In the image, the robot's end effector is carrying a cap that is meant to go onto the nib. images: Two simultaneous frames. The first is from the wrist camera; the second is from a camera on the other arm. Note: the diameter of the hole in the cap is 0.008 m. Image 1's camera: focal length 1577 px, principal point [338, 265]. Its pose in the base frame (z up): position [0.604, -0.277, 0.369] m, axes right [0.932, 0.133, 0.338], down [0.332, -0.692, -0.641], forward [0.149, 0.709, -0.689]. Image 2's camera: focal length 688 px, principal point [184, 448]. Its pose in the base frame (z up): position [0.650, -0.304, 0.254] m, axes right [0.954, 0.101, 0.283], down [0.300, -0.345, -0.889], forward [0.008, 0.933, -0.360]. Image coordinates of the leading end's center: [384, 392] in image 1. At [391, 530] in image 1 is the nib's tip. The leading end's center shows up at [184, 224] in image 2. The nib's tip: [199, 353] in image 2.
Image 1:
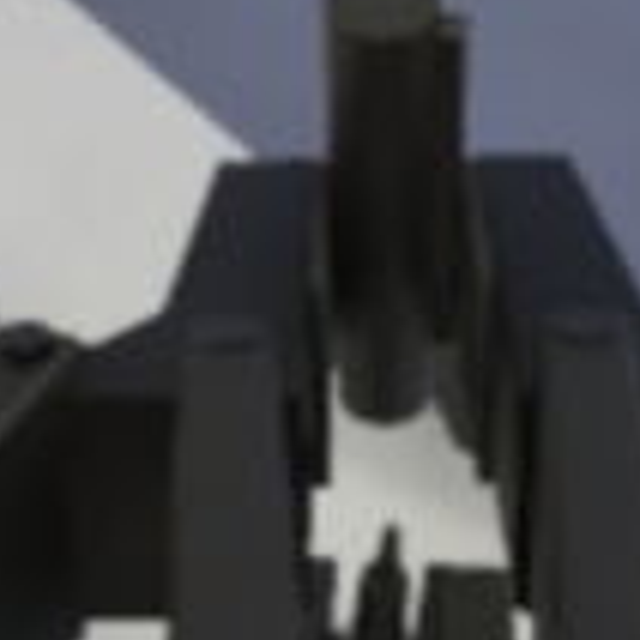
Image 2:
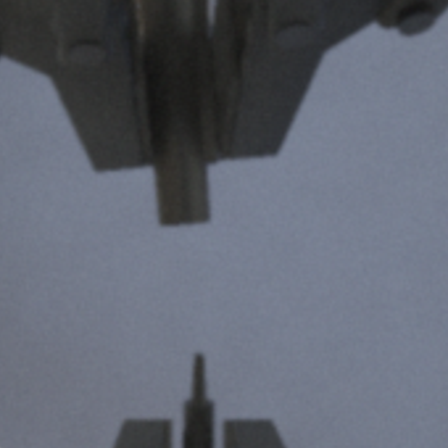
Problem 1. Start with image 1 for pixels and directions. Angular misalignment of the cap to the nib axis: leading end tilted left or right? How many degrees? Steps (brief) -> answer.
Leading end at [384, 392]
50 mm back along its center line: [381, 11]
If it were straight, that would be at [431, 12]
The difference has a component of 48.8 px left
At about 11.65 px/mm, that's 48.8 / 11.65 = 4.2 mm
Its tail end leans asin(4.2 / 50) = 5° that way, so its leading end points right
Answer: 5° right
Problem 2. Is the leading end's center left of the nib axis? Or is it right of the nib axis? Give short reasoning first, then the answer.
Leading end at [384, 392], nib at [391, 530]
Gap along the axis ≈ 25.3 mm
Pushed straight on, it lands at [367, 530]
Its miss has a component of 24.4 px left
Scale that way ≈ 8.38 px/mm
Offset = 24.4 / 8.38 = 2.9 mm
Answer: left
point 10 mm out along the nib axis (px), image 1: [399, 479]
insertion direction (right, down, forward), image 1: [-0.06, 0.71, 0.70]
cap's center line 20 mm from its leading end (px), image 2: [175, 109]
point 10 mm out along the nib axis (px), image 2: [199, 304]
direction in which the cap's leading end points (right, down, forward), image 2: [0.08, 0.93, 0.35]
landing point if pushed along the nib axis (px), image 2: [184, 353]
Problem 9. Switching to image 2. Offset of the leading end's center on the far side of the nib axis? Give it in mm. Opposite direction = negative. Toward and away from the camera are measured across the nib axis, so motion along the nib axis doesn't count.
-0.3
